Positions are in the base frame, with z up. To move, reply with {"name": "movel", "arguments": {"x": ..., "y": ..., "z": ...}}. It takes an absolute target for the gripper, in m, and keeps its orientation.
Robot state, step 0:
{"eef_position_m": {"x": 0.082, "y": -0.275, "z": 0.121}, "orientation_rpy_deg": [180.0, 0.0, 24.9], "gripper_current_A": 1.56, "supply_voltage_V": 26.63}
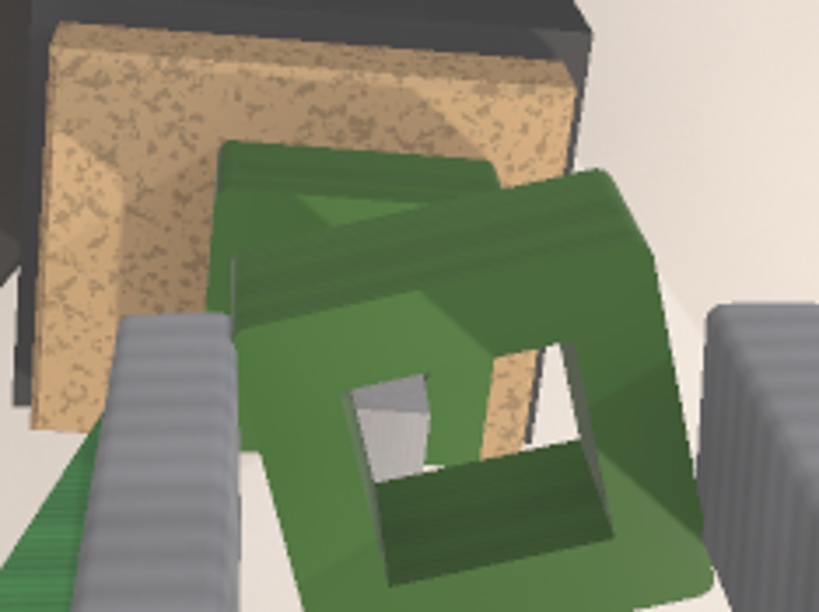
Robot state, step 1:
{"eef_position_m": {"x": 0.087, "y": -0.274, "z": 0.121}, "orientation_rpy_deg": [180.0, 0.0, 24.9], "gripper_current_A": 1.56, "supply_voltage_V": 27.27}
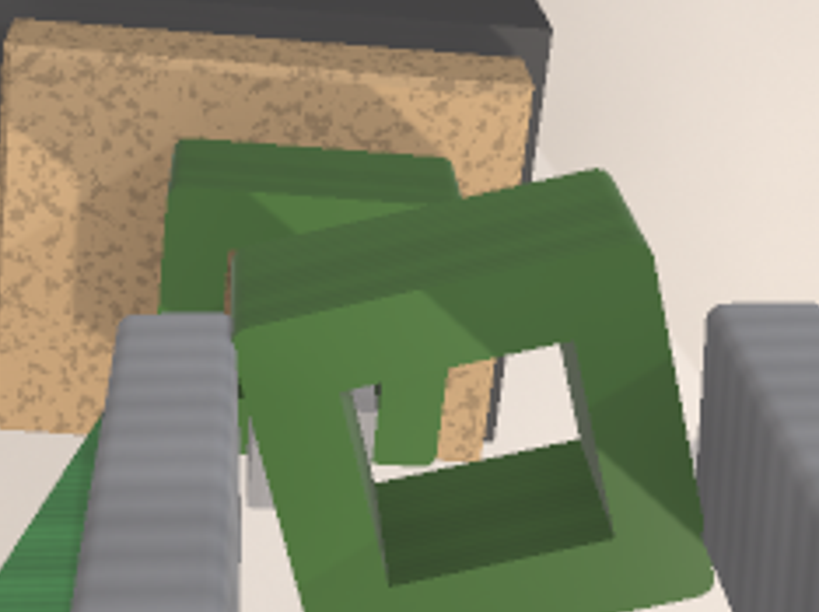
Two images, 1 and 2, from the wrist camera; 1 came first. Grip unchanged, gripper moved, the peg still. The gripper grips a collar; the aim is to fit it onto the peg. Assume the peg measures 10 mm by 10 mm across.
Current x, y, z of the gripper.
{"x": 0.087, "y": -0.274, "z": 0.121}

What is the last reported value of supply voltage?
27.27 V

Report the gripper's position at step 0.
{"x": 0.082, "y": -0.275, "z": 0.121}

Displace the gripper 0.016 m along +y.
{"name": "movel", "arguments": {"x": 0.087, "y": -0.258, "z": 0.121}}
